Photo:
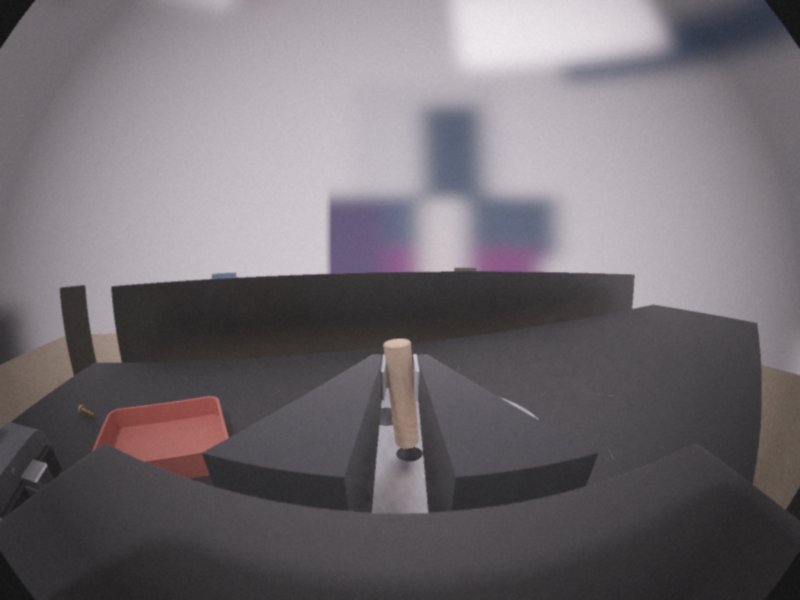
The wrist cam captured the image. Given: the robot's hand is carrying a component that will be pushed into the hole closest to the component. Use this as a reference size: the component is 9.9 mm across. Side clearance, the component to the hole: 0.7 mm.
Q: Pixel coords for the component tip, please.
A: [407, 442]
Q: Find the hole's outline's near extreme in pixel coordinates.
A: [409, 461]
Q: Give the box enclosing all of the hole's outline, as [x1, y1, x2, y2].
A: [396, 446, 422, 461]
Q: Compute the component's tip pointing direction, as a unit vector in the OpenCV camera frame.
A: [0.09, 0.99, 0.13]
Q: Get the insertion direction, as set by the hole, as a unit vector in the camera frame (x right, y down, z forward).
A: [0.00, 0.99, 0.13]
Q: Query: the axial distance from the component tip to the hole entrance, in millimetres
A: 6.0 mm
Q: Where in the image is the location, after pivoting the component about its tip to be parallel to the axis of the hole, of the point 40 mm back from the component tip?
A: [408, 351]
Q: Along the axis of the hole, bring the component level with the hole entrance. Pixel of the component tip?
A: [407, 453]
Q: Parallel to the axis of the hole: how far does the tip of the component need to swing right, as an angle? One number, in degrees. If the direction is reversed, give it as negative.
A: -5
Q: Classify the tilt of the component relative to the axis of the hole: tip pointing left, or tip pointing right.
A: right
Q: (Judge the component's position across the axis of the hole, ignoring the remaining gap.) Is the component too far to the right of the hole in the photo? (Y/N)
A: N
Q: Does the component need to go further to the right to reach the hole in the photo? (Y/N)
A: Y
